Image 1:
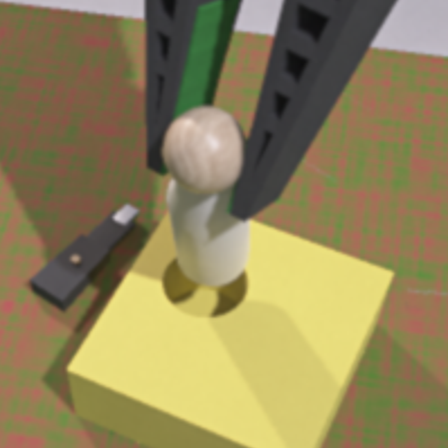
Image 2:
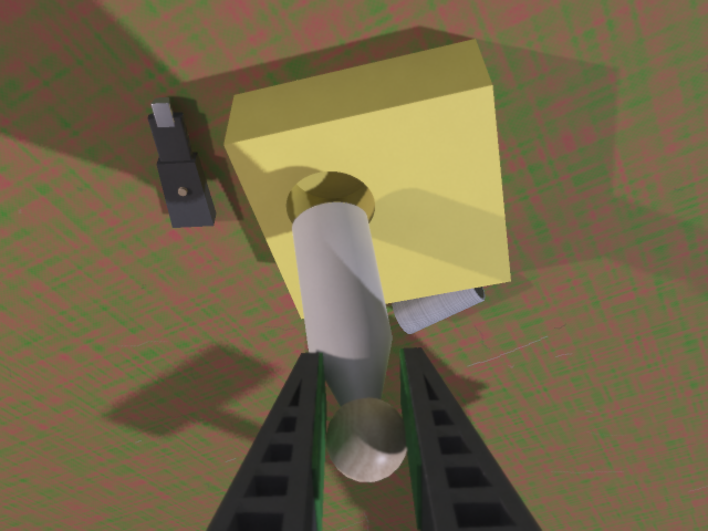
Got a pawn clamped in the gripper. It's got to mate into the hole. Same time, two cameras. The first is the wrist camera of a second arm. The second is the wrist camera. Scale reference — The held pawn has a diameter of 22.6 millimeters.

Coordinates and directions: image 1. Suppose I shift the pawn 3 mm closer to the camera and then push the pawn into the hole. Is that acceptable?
Not yet. Tilt the pawn's back end 3° right and 18° farther from the camera, pivoting on its leading end. Then make that move, and slide it straight in.
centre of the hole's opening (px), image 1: (205, 282)
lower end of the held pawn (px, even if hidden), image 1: (212, 252)
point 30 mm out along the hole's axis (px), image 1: (208, 219)
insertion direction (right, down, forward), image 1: [0.00, 0.50, 0.87]
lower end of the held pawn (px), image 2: (329, 223)
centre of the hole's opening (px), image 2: (330, 207)
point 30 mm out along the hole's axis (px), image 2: (330, 275)
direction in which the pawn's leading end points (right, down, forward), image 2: [-0.16, -0.86, 0.49]
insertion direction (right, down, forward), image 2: [-0.03, -0.70, 0.72]
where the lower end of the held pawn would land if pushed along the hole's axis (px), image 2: (329, 199)
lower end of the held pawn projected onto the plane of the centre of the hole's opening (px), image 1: (211, 275)
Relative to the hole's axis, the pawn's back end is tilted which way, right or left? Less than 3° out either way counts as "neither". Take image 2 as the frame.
right
